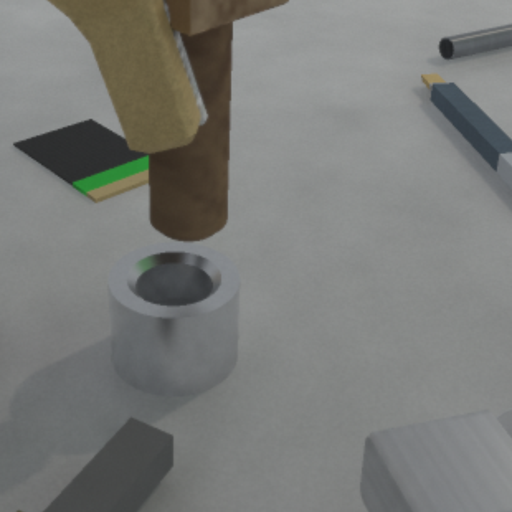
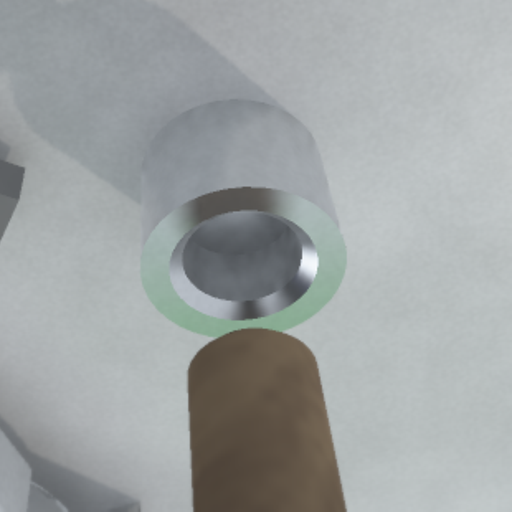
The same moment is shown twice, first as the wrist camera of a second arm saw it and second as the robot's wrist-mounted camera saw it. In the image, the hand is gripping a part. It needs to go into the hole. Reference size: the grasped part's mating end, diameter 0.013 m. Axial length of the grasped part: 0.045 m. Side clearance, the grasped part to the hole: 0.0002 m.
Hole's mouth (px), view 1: [174, 277]
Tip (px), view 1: [188, 225]
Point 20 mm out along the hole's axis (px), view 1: [173, 176]
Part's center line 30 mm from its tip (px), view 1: [189, 58]
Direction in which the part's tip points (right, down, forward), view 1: [-0.02, 0.90, 0.43]
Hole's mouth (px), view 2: [243, 267]
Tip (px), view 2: [251, 361]
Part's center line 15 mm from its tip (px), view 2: [268, 502]
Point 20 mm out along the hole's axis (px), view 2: [263, 426]
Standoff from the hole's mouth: 10.7 mm
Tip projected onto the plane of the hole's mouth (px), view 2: [241, 284]
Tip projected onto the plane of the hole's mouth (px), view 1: [188, 279]
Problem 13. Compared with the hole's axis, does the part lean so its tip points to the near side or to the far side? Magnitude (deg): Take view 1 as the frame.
0.0°
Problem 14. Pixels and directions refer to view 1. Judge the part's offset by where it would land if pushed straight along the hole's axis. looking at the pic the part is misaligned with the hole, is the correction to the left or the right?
to the left
